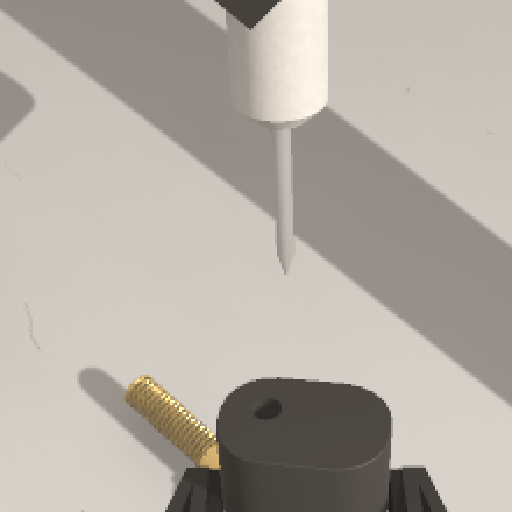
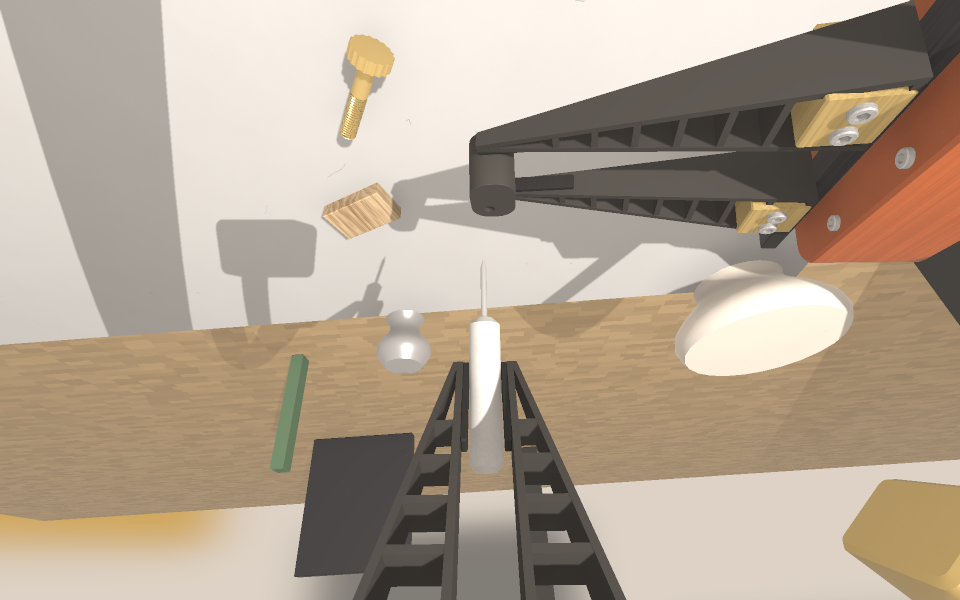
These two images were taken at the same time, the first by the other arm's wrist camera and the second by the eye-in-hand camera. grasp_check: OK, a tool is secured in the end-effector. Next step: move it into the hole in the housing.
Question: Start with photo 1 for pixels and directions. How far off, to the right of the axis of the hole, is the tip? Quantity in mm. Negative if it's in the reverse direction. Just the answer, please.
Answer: 3.0
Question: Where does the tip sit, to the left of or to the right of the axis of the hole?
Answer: right
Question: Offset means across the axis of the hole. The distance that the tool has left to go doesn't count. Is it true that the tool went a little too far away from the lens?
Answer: Yes
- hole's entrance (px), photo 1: (266, 408)
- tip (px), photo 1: (286, 274)
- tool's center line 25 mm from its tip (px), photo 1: (278, 67)
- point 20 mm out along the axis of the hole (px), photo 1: (259, 279)
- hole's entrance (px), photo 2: (489, 209)
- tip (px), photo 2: (483, 259)
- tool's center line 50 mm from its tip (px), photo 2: (485, 419)
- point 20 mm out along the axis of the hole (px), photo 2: (490, 263)
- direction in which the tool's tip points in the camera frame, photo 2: [-0.01, -0.96, 0.29]
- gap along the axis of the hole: 19.4 mm
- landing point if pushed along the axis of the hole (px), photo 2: (482, 205)
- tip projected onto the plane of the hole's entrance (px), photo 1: (290, 398)
